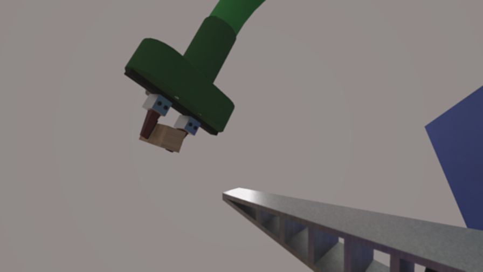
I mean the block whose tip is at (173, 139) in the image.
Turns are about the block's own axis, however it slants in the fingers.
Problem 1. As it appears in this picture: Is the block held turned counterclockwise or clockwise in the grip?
counterclockwise
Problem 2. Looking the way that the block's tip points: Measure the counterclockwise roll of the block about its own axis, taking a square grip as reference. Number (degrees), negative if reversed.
-10
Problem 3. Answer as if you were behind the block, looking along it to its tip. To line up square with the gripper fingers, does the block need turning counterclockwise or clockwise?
counterclockwise
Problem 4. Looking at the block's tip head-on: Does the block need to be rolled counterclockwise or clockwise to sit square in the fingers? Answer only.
clockwise
